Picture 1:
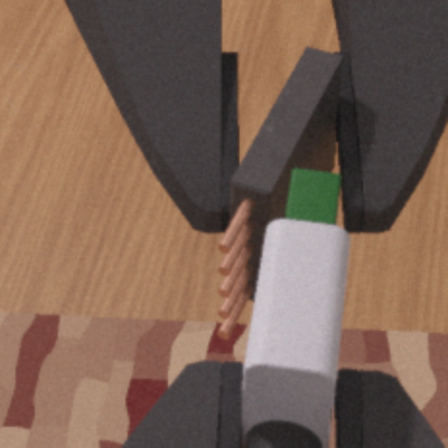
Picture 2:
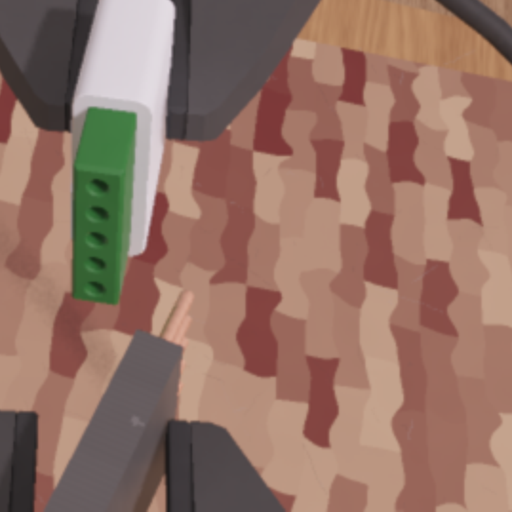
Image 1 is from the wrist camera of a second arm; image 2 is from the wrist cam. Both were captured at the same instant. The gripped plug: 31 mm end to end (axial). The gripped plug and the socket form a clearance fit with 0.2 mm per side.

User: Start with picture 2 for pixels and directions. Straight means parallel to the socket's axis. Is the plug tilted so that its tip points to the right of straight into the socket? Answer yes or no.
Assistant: yes

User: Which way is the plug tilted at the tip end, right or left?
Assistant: Right

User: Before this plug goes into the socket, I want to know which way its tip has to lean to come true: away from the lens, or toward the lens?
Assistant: Away from the lens

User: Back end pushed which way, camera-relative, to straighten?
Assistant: Toward the camera.

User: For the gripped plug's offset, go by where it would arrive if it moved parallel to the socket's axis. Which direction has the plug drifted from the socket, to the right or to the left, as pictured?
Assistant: It has drifted to the right.

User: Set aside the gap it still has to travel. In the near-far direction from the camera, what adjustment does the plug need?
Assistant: Move it nearer the camera.
